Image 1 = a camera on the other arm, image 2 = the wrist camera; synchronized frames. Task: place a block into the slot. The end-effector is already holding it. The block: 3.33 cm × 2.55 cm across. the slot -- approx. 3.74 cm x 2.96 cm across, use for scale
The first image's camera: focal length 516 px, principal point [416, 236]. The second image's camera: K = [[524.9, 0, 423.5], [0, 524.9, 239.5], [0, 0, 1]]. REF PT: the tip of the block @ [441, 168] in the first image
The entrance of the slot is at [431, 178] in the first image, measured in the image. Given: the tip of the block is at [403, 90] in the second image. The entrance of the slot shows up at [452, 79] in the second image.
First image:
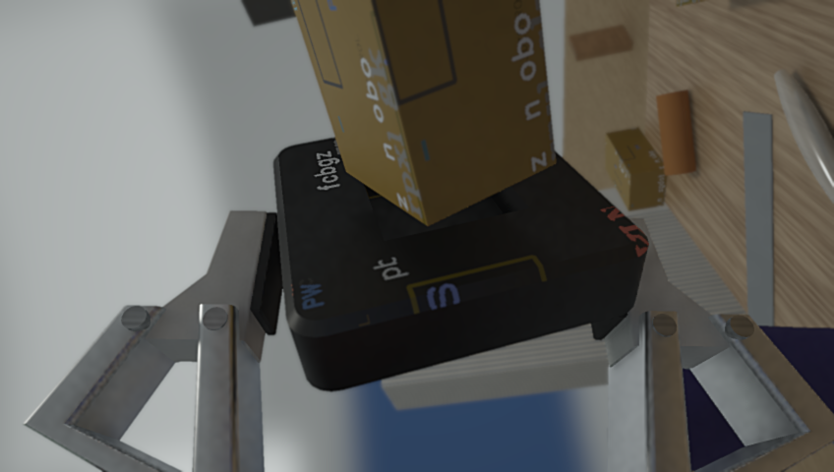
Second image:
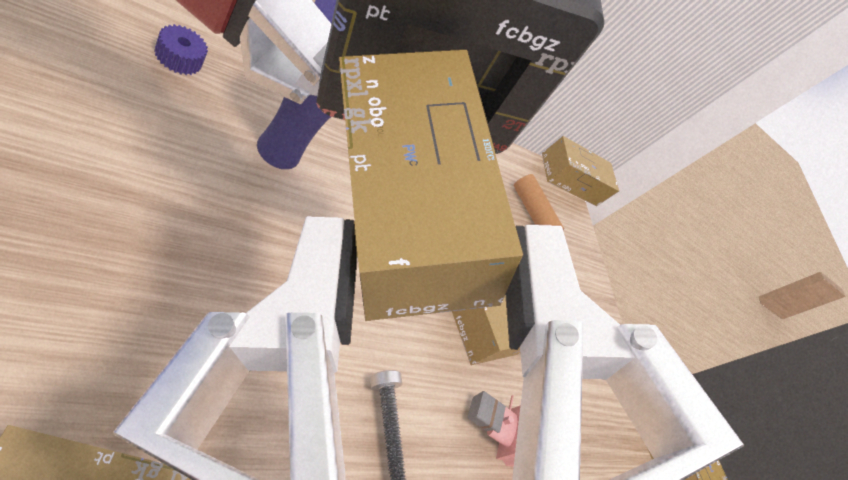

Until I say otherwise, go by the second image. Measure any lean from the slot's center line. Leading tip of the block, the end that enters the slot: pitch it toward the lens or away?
Toward the lens

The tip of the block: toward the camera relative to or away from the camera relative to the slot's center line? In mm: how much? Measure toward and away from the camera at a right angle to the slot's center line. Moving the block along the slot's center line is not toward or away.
6.5 mm toward

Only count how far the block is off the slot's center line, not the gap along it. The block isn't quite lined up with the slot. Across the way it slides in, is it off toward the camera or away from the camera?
toward

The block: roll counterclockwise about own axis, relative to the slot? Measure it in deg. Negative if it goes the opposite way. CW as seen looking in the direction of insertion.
+15

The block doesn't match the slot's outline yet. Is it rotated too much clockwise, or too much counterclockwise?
It's rotated too much counterclockwise.

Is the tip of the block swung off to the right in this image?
No.

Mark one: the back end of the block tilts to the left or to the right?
right

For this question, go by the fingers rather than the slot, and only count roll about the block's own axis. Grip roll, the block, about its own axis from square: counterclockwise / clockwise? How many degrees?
0 degrees
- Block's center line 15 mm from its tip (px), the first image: [423, 89]
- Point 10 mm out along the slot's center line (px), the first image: [428, 137]
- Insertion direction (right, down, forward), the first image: [0.08, 0.80, 0.60]
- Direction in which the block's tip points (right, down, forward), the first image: [0.22, 0.84, 0.49]
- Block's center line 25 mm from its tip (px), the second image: [415, 159]
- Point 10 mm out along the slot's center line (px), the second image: [452, 105]
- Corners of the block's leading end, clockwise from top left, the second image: [339, 56], [466, 49], [456, 118], [346, 126]
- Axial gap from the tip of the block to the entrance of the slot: 11.0 mm
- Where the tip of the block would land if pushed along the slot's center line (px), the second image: [404, 61]
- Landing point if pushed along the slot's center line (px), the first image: [444, 217]

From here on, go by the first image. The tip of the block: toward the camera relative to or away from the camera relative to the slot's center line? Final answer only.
Toward

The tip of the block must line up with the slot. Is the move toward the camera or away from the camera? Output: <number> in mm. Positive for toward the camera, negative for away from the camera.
-15.5

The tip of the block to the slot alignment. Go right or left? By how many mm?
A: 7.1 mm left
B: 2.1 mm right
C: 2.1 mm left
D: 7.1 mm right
C

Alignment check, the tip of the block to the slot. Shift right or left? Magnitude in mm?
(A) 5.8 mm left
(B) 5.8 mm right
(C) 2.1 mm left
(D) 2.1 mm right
C
